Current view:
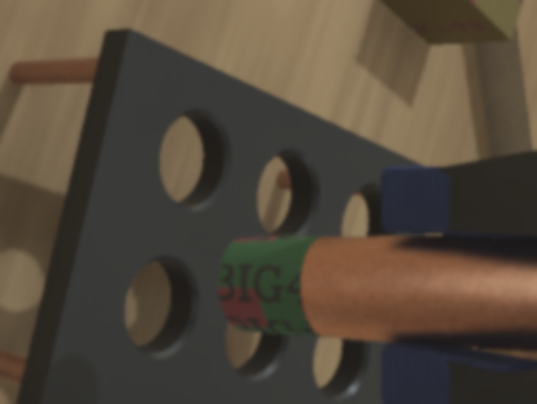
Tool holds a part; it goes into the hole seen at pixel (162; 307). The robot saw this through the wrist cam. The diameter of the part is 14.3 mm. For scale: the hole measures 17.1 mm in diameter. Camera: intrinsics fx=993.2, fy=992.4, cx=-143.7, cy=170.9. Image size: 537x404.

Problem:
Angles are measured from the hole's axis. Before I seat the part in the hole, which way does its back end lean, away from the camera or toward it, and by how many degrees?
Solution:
Away from the camera, by 5 degrees.
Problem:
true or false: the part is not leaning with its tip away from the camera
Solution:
true
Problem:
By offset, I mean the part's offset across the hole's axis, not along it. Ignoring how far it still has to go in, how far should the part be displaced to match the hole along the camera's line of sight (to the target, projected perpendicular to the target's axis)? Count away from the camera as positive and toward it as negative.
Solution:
+12.6 mm
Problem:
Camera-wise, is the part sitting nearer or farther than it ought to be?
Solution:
nearer
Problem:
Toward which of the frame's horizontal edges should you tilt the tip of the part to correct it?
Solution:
Toward the top edge
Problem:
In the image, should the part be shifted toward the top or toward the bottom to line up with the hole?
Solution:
Toward the bottom
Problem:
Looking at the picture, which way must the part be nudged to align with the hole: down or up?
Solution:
Down
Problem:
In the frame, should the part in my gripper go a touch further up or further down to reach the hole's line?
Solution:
down
